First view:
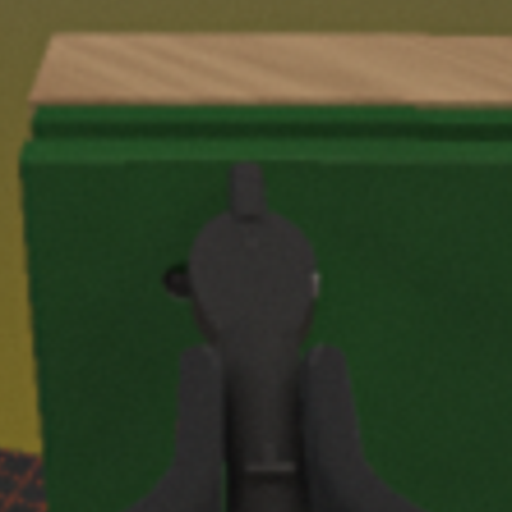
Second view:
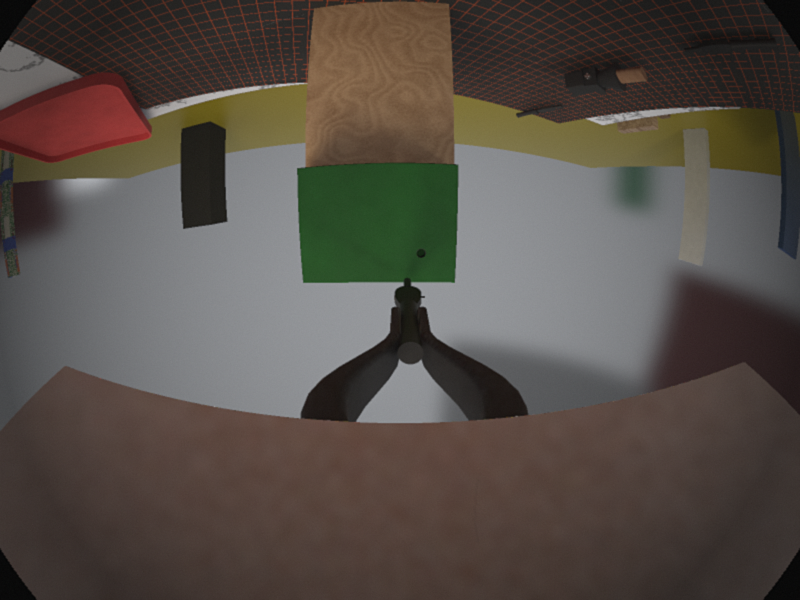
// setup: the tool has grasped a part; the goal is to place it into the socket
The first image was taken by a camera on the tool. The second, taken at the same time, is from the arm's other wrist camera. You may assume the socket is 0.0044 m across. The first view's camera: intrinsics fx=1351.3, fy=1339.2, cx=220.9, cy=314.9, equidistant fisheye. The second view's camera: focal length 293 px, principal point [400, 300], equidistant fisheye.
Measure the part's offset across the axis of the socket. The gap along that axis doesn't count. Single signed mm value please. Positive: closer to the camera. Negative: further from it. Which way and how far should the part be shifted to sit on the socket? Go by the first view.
-14

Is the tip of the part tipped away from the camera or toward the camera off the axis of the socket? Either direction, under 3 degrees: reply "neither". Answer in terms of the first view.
neither

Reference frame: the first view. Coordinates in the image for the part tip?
[245, 177]

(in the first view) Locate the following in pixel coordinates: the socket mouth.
[183, 280]

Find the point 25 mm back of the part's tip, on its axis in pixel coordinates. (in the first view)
[253, 285]

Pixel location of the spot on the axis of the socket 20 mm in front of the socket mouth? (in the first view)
[178, 375]

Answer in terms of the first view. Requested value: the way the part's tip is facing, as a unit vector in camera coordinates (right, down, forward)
[-0.01, -0.48, 0.88]

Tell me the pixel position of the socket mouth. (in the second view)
[421, 253]

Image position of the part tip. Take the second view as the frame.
[407, 281]

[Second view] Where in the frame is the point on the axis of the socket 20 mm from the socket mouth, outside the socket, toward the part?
[424, 261]

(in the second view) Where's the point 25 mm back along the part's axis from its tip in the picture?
[408, 297]

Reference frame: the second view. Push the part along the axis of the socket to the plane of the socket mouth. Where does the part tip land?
[407, 280]

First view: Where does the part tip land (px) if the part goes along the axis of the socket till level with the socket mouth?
[245, 169]

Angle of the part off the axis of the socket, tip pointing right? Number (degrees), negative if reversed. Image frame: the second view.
1

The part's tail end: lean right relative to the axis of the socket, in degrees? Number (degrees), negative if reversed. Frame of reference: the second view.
-1

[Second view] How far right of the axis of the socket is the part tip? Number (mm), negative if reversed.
-7

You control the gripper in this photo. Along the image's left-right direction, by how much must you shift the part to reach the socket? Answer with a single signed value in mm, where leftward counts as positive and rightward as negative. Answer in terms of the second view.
-7 mm
